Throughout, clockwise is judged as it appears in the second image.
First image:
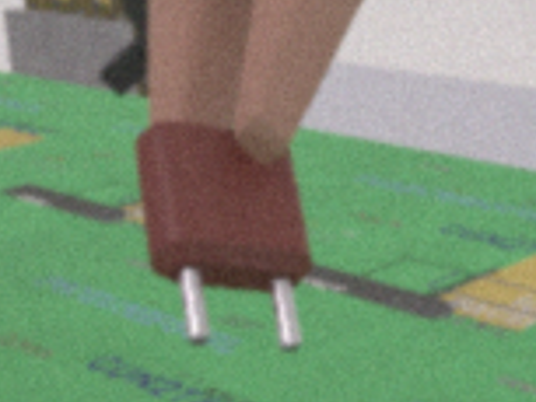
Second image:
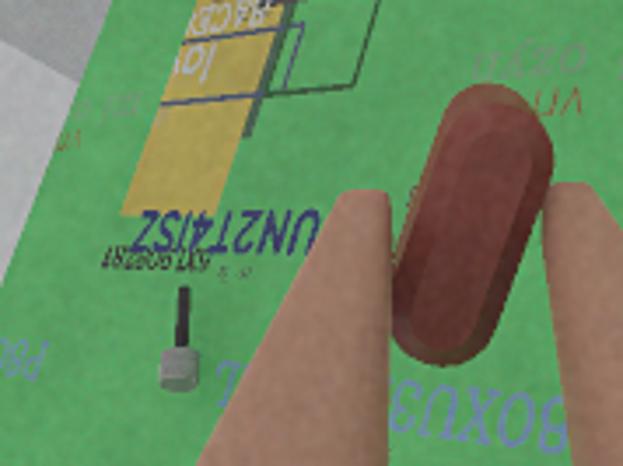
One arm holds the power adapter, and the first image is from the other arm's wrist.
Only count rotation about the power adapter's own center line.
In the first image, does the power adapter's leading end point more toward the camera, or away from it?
toward

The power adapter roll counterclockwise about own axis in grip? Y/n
no
